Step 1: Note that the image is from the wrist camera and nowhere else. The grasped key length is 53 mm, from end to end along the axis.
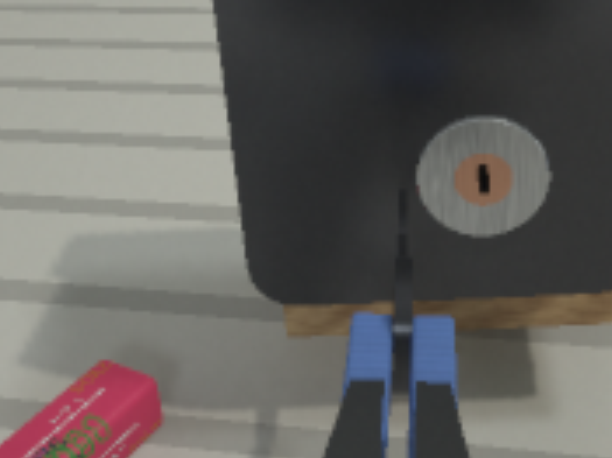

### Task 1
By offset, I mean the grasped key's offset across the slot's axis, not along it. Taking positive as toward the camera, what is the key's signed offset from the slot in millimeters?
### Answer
-1.6 mm
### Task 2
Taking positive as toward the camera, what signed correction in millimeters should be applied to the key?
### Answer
+1.6 mm
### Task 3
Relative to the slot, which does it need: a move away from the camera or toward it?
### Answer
toward
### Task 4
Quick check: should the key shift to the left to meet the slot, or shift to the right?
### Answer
It should shift to the right.
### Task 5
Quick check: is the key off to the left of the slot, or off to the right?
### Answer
It's off to the left.
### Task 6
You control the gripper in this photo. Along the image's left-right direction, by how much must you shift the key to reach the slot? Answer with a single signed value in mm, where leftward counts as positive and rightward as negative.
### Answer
-17.2 mm
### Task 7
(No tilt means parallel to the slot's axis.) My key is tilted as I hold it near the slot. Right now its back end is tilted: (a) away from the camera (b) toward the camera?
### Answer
a
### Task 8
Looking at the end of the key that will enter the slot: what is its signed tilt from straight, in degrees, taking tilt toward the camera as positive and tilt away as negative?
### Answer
2°
